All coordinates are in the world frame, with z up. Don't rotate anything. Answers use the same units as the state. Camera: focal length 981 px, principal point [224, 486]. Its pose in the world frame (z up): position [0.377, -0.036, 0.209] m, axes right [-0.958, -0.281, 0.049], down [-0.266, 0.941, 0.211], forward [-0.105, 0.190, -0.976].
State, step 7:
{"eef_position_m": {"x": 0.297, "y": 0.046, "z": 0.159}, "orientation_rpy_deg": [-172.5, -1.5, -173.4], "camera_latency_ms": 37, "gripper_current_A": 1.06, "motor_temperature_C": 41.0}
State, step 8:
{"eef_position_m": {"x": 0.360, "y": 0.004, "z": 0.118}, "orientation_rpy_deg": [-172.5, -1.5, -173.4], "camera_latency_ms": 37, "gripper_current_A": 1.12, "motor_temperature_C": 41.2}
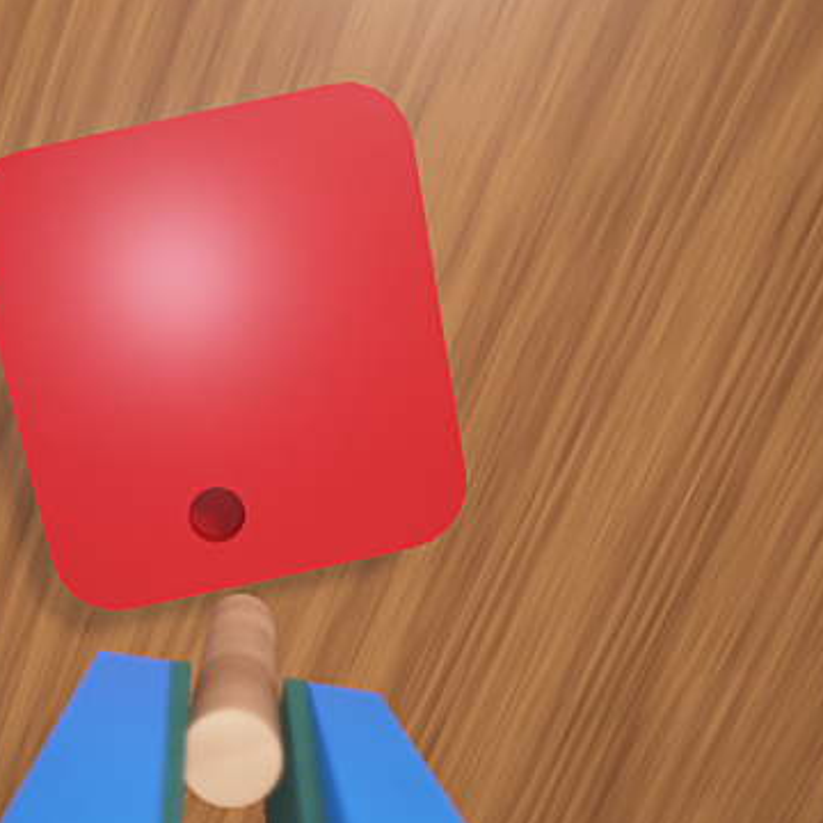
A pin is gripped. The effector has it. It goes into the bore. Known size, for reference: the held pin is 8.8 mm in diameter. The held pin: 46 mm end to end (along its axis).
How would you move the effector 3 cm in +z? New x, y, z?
{"x": 0.360, "y": 0.004, "z": 0.148}
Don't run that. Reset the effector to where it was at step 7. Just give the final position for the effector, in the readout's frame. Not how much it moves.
{"x": 0.297, "y": 0.046, "z": 0.159}
